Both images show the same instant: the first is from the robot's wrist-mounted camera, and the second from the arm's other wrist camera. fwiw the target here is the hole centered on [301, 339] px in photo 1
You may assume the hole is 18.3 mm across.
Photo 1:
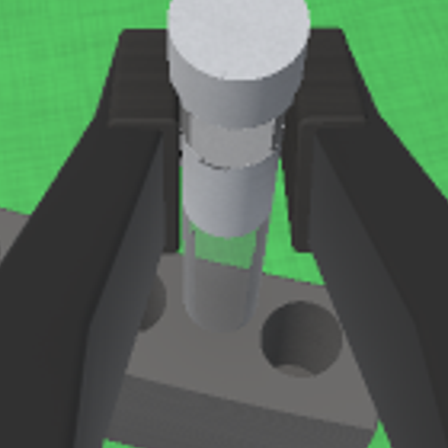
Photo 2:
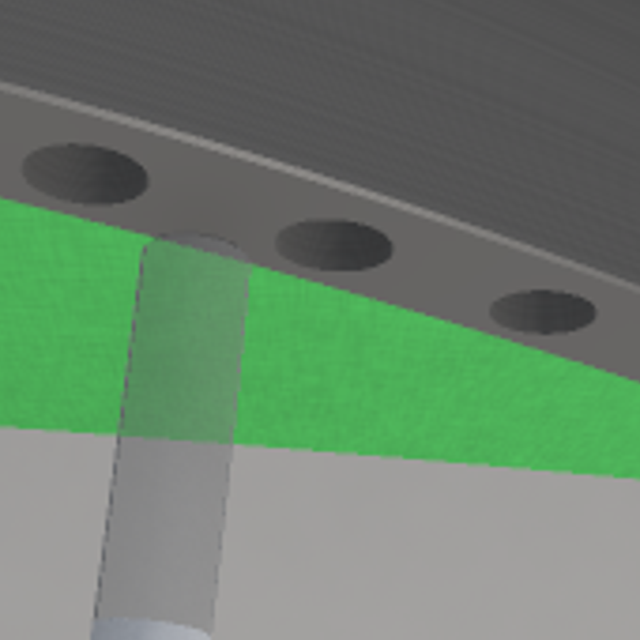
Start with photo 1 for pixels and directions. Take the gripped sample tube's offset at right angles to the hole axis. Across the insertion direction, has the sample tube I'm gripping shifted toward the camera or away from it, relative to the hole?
It has shifted away from the camera.
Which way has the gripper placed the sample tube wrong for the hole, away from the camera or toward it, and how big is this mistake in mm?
Away from the camera, 5 mm.
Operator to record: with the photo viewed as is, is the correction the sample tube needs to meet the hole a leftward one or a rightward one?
Rightward
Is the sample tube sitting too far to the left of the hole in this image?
Yes
